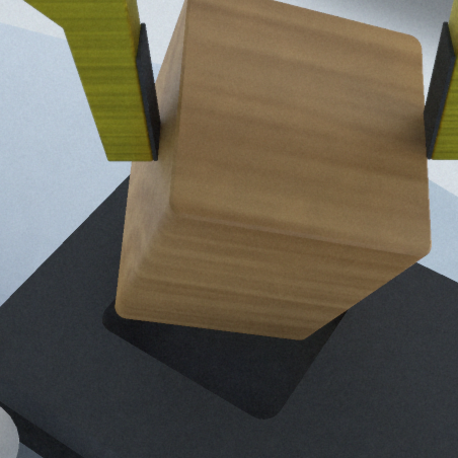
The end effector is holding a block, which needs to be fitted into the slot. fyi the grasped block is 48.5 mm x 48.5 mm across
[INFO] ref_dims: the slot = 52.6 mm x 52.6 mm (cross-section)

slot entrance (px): [238, 295]
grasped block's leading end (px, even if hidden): [220, 237]
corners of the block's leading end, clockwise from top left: [136, 138], [308, 171], [306, 339], [116, 315]
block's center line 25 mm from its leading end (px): [249, 197]
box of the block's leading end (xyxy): [116, 138, 308, 339]
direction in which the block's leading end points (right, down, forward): [-0.32, 0.35, 0.88]
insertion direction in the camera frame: [0.00, 0.59, 0.81]
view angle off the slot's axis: 33°
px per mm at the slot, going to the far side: 3.2
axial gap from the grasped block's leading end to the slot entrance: 13.0 mm
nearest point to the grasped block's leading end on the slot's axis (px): [236, 266]
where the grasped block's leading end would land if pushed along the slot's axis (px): [222, 267]
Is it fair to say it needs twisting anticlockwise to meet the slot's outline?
No
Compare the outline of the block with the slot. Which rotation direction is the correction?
Clockwise
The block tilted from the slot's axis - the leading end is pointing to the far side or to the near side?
far side
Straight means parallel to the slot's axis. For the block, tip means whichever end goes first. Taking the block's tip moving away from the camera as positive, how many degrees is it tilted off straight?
16°
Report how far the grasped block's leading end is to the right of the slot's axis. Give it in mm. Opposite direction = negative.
-3.6
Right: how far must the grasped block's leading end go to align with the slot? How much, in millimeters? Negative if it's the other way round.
3.6
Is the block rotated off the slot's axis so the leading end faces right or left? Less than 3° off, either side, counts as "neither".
left
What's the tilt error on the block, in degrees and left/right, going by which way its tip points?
17° left
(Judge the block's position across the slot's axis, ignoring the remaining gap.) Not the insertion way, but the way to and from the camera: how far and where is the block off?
9.2 mm too far from the camera
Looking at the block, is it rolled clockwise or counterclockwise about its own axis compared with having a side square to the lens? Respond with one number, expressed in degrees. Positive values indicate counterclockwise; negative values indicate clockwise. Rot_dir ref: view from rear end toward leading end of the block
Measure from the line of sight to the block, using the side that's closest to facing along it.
30
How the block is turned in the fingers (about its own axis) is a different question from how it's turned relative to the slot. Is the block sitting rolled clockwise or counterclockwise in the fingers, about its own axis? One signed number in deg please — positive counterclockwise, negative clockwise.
-2
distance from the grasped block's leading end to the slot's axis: 9.9 mm
